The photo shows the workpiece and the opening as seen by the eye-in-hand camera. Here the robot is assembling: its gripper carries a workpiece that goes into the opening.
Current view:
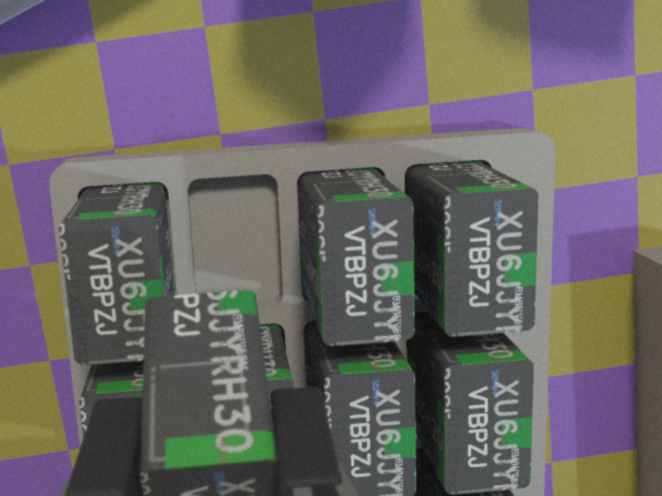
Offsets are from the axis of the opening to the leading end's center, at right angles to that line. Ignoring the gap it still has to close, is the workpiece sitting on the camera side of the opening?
No
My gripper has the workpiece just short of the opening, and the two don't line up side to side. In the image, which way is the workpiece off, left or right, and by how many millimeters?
Left, 7.7 mm
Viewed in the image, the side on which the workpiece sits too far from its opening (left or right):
Left
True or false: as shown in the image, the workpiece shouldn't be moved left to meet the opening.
True
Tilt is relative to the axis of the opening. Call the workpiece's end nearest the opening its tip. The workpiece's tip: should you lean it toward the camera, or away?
away
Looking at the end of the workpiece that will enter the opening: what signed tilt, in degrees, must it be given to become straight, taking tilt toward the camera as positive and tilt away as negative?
-26°
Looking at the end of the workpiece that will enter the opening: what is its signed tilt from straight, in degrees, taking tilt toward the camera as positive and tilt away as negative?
26°
